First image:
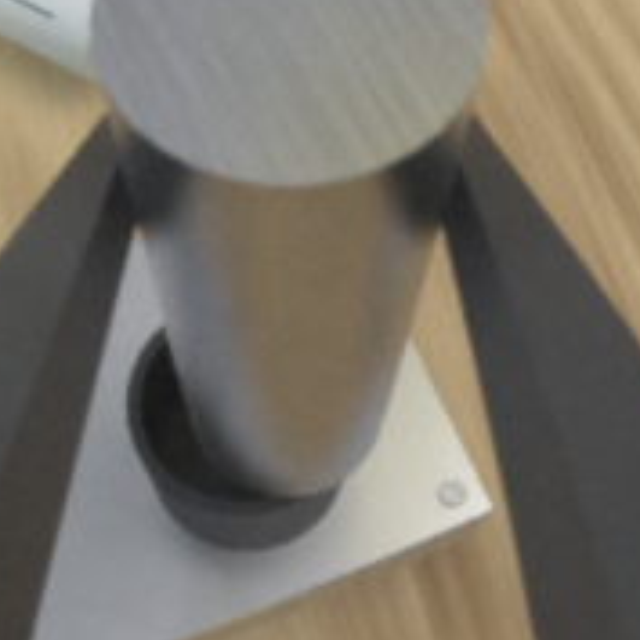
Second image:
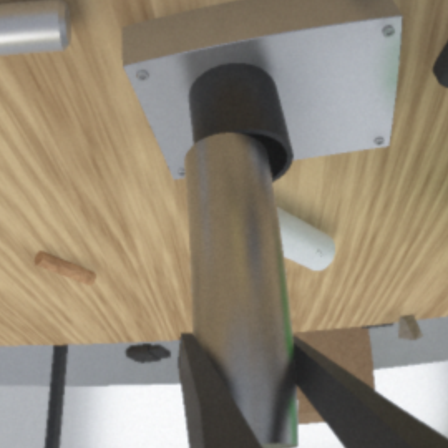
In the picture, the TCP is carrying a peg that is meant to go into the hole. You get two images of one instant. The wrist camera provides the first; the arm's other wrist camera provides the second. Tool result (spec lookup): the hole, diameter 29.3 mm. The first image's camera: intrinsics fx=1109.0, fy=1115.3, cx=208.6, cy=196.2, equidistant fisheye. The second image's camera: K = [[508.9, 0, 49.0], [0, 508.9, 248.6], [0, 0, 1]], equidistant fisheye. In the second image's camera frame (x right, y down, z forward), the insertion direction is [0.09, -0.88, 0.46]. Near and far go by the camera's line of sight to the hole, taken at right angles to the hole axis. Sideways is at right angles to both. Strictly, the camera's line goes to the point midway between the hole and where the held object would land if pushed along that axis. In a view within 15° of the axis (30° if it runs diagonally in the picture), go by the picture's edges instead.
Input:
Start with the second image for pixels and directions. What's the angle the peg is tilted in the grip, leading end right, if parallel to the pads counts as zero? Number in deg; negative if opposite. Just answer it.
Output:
0

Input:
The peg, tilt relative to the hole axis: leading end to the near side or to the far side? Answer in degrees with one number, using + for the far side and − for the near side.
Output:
0
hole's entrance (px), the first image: [241, 400]
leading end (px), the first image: [287, 401]
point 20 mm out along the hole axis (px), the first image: [235, 353]
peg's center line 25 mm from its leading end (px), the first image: [288, 340]
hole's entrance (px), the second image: [244, 162]
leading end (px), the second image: [225, 160]
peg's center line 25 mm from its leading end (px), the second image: [233, 226]
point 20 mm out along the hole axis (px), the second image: [252, 213]
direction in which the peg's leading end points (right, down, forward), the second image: [0.09, -0.88, 0.46]
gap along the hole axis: 0 mm
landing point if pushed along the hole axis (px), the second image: [225, 160]
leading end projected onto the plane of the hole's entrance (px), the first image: [287, 401]
